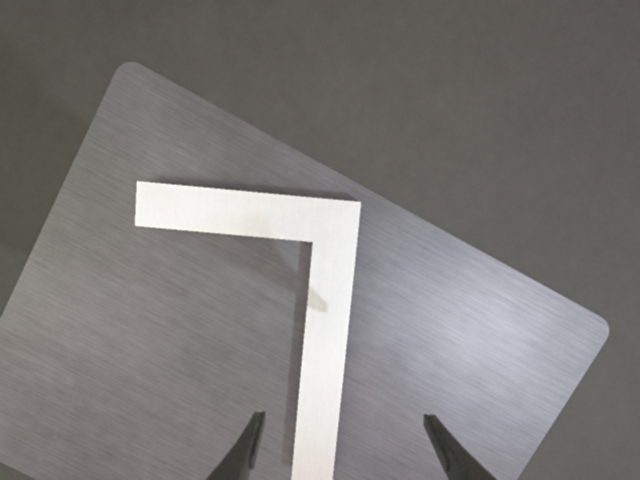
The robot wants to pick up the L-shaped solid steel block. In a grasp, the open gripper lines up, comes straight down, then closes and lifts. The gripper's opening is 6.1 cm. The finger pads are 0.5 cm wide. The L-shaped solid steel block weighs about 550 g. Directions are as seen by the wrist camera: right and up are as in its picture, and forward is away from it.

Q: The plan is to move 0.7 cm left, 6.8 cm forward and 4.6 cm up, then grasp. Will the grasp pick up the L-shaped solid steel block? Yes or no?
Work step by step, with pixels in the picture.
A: Open fingertips: [270, 280] and [379, 281]
Their height above the table: 0.6 cm
Way in: clear.
The fingers overlap it by 0.5 cm from their tips.
Width at the pads: 2.3 cm
Once gripped, the pads press on it head-on.
Weight: about 550 g
Center of mass: [289, 295], 2.5 cm horizontally from the middle of where it's gripped
The pads can hold that.
Answer: Yes
